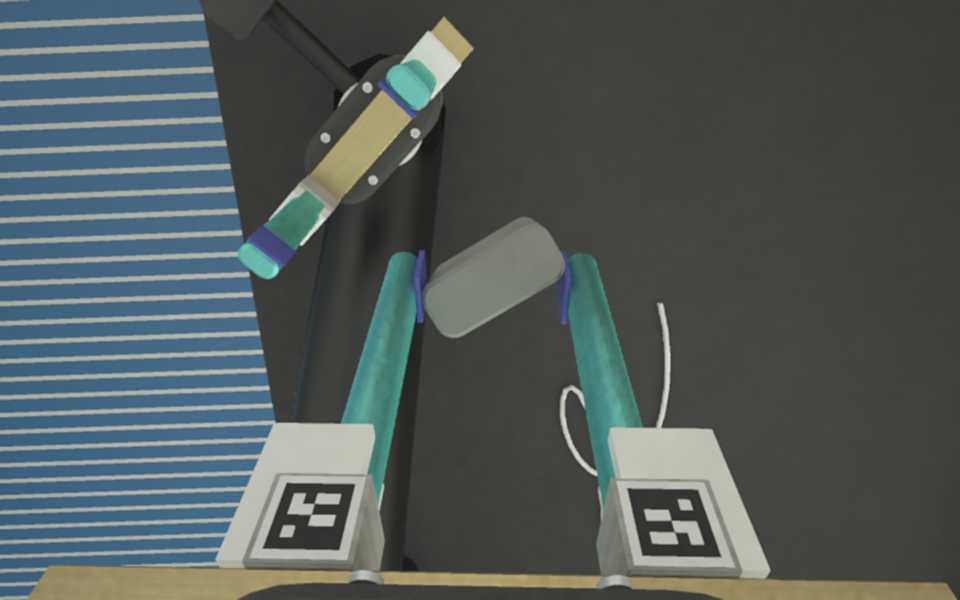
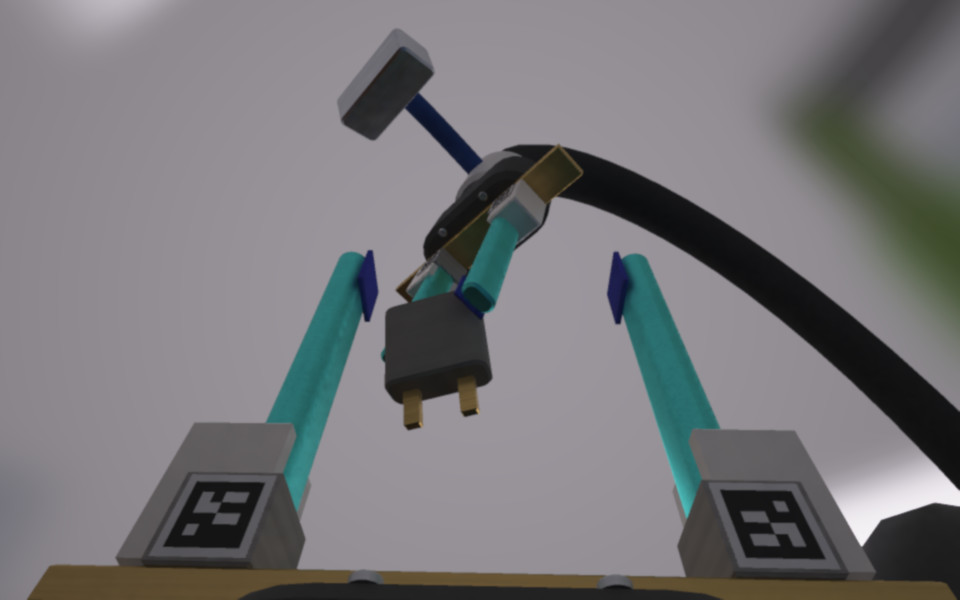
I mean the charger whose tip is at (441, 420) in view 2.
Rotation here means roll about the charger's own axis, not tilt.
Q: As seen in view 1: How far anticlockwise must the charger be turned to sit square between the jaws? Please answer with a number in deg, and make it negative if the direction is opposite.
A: -31
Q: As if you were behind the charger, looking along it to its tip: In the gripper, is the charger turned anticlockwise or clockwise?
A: Anticlockwise
